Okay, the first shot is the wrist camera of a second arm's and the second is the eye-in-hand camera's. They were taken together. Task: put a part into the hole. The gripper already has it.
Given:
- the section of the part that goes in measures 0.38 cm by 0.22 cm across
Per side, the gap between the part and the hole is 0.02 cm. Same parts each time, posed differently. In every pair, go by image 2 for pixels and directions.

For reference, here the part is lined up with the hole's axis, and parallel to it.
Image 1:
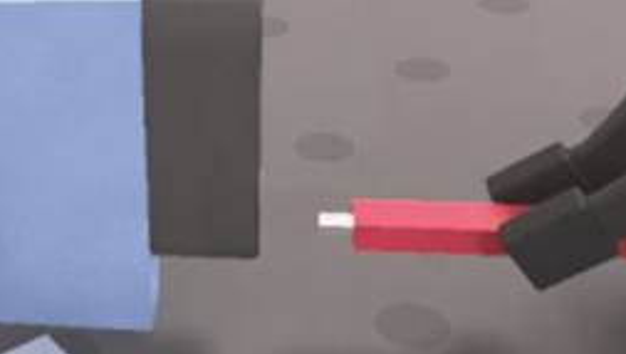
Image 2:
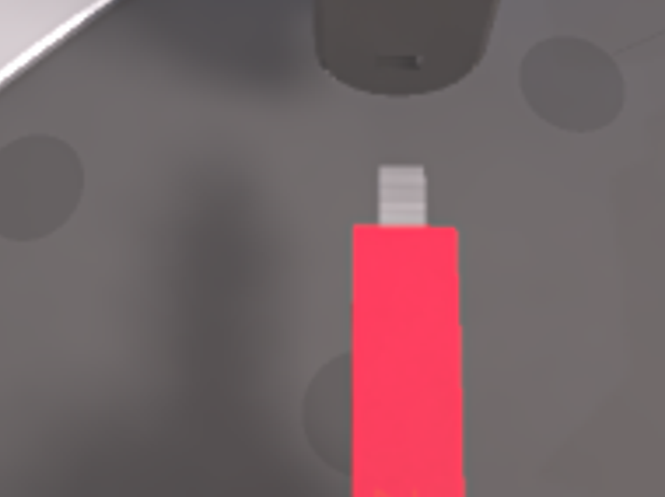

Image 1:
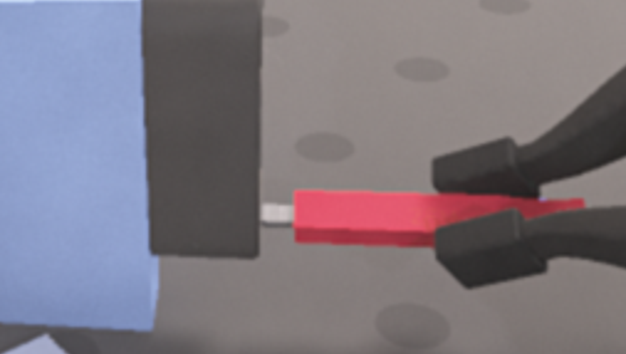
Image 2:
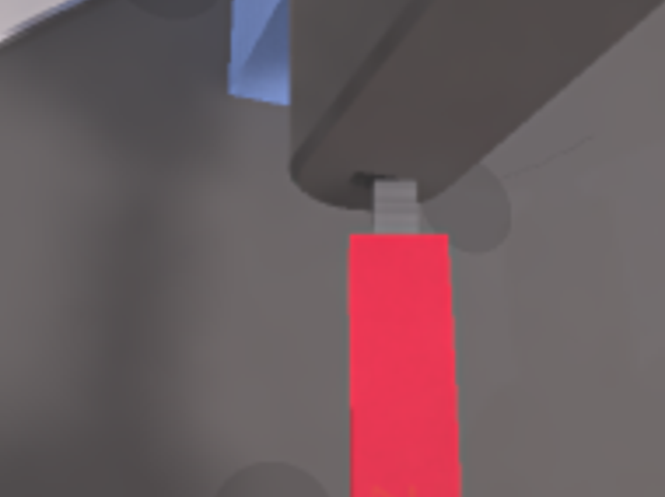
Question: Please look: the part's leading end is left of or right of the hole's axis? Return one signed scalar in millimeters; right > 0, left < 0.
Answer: 1.9
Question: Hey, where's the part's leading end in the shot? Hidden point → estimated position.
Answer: (394, 186)
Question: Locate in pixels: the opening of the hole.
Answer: (372, 180)
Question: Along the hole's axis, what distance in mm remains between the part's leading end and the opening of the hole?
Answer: 0.2 mm

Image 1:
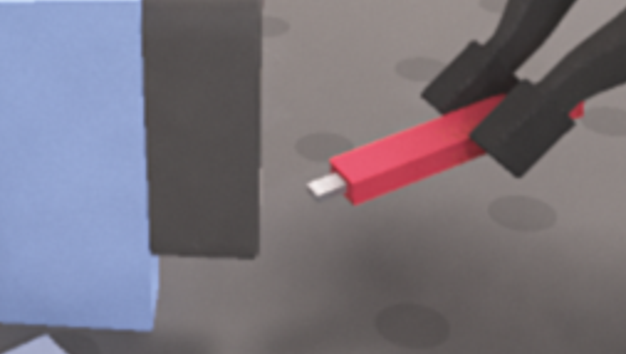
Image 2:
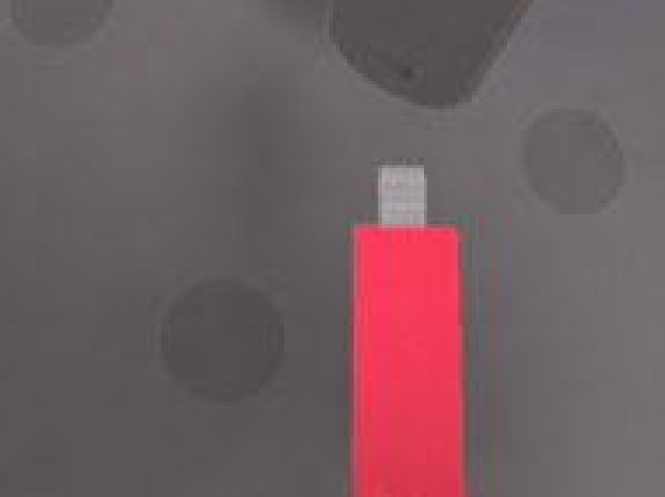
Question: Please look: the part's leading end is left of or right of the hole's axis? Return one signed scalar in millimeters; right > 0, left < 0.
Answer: 5.6
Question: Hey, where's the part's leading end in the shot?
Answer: (401, 170)
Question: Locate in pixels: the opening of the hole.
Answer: (391, 64)
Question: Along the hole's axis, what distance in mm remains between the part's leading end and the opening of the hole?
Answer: 9.7 mm

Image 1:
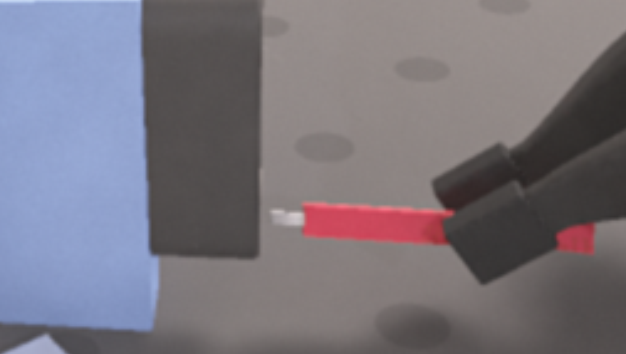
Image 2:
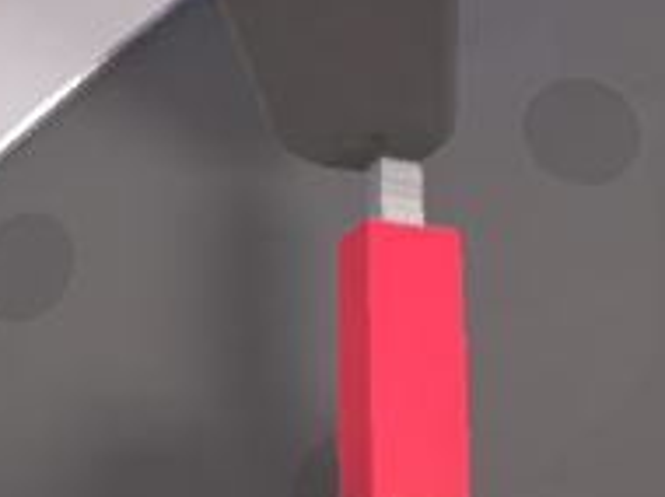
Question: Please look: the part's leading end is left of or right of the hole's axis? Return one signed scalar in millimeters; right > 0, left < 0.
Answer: 2.8
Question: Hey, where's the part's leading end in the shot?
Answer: (394, 165)
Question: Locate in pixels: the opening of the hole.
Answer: (361, 140)
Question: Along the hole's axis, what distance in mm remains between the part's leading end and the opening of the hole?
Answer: 2.0 mm

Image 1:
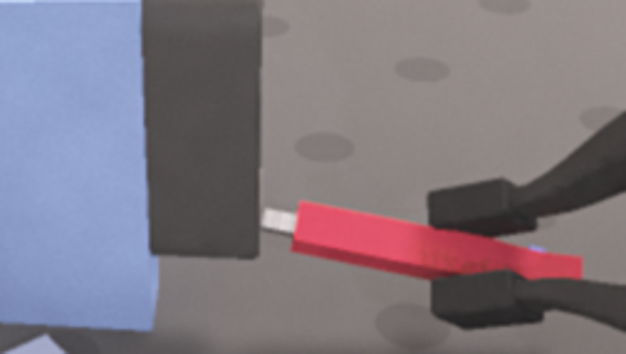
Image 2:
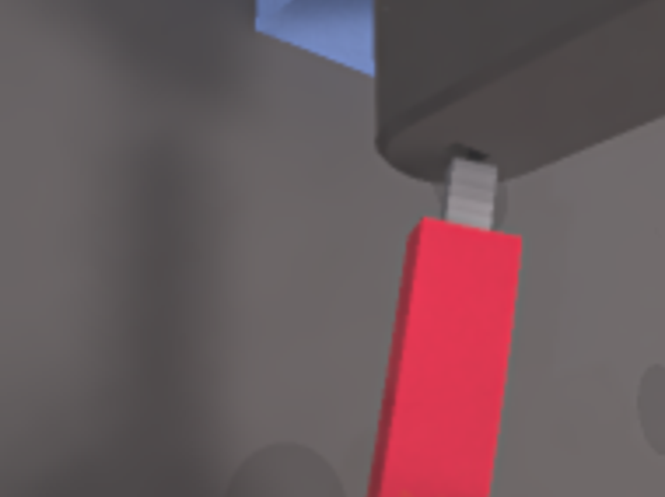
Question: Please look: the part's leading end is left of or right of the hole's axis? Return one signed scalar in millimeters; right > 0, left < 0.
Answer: 0.7
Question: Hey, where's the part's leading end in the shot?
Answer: (472, 166)
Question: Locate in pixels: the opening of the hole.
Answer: (463, 154)
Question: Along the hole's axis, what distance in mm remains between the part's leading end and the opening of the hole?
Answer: 0.5 mm

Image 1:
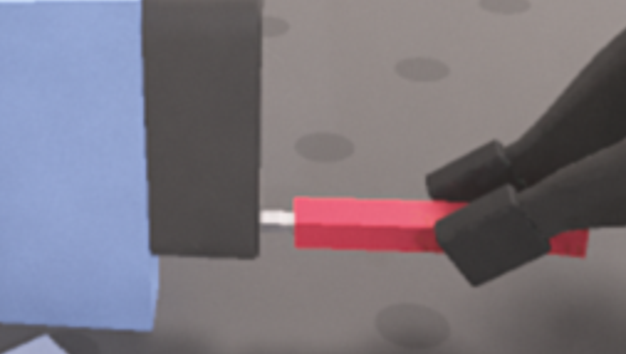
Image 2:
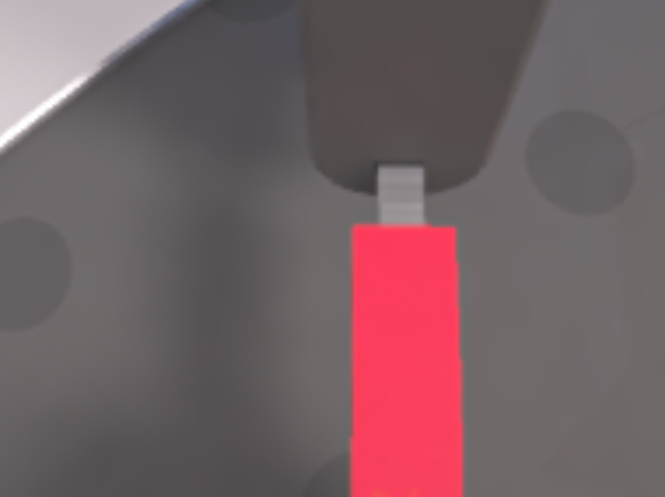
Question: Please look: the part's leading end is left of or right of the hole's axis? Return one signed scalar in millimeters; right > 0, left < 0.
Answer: 0.1
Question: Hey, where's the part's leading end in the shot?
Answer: (399, 171)
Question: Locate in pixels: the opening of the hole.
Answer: (398, 169)
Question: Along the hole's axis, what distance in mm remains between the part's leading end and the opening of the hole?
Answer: 0.2 mm
